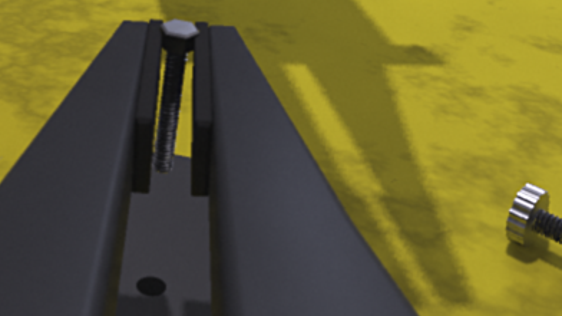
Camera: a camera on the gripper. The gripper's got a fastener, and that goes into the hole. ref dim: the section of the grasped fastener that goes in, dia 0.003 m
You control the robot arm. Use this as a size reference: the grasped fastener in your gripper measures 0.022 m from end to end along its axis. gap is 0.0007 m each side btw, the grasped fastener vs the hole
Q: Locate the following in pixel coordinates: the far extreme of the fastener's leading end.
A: (162, 162)

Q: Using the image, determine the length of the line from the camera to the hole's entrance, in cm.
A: 14.3 cm

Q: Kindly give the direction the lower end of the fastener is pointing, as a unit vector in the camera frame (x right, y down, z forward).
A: [-0.11, 0.94, 0.34]

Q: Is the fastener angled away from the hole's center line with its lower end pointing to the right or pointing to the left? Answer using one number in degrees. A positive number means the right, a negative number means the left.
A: -2

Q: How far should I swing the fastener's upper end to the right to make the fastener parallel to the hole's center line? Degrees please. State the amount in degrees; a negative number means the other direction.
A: -2

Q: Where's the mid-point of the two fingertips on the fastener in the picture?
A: (177, 49)

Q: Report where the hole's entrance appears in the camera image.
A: (151, 286)

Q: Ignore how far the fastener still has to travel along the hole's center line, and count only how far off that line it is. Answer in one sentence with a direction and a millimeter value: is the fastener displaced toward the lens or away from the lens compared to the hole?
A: It is displaced 3.1 mm away from the lens.

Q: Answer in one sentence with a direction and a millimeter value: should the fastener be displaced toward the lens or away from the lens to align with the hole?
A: It should be displaced 3.1 mm toward the lens.

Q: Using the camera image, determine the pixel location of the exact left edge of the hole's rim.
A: (136, 284)

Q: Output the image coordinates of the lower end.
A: (162, 167)

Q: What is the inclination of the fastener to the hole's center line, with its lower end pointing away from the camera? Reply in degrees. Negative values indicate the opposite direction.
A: 3

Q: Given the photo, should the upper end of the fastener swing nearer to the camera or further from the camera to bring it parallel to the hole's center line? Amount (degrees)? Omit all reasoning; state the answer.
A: further, 3°

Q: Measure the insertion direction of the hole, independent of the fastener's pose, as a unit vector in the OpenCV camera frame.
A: [-0.08, 0.96, 0.28]

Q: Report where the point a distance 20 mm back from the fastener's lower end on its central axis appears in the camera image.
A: (178, 41)

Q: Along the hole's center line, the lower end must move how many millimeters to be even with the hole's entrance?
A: 17.4 mm
